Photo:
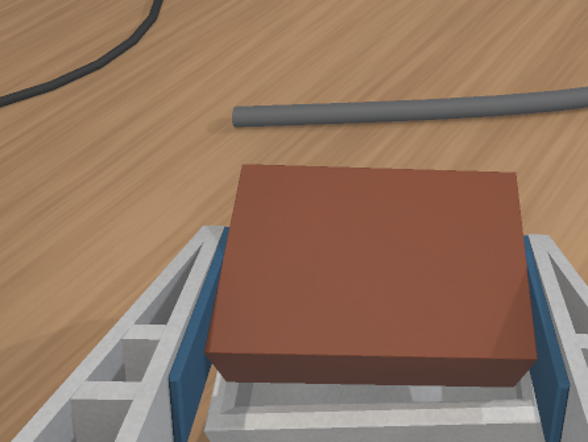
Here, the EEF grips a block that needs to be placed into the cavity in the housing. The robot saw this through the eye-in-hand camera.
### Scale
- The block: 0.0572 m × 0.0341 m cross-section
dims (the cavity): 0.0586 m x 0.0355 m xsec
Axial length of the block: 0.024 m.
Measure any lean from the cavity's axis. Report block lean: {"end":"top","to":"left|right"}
{"end":"top","to":"right"}

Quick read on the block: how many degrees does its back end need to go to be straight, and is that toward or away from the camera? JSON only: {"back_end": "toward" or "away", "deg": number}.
{"back_end": "away", "deg": 12}
